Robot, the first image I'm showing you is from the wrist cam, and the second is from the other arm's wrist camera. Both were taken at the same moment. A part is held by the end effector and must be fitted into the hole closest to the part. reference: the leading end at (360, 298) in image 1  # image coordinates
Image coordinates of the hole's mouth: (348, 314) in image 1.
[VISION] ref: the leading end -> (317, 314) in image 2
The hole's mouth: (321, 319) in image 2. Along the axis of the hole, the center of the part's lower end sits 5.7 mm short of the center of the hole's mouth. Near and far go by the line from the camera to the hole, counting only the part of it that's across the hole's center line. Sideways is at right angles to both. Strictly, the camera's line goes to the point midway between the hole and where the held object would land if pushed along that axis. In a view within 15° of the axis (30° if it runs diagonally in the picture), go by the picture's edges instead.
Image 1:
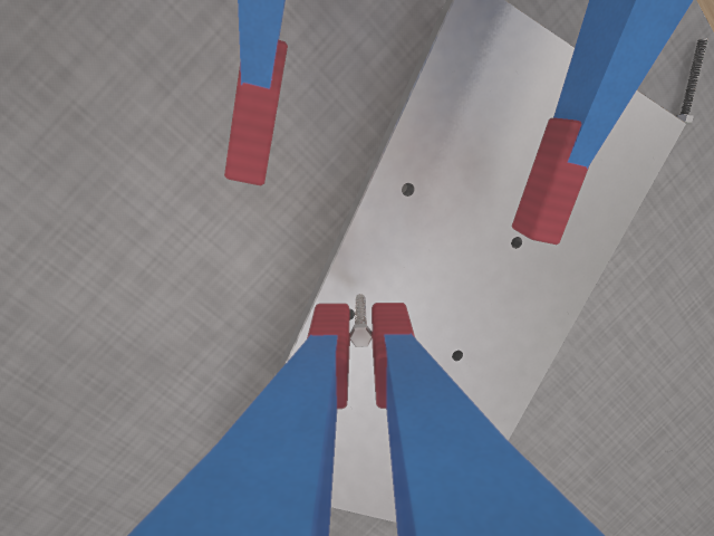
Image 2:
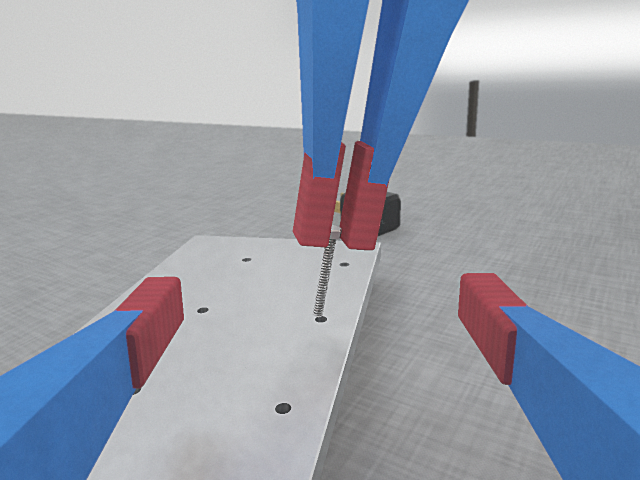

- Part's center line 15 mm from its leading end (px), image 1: (360, 318)
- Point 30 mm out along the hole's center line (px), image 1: (374, 360)
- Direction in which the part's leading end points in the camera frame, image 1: [0.00, -0.27, 0.96]
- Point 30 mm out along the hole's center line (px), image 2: (315, 226)
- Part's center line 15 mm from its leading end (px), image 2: (326, 266)
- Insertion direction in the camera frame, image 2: [0.05, 0.93, 0.37]
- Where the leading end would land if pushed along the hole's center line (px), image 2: (318, 332)
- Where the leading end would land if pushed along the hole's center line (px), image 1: (356, 292)
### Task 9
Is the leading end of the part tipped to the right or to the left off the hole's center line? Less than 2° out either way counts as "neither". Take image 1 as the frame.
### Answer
Right
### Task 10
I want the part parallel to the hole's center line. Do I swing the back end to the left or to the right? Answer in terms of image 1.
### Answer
Right
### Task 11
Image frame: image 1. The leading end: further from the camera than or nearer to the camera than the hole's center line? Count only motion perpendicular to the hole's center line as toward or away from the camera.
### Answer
Nearer
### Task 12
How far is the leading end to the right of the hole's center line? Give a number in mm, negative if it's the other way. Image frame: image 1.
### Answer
5.3
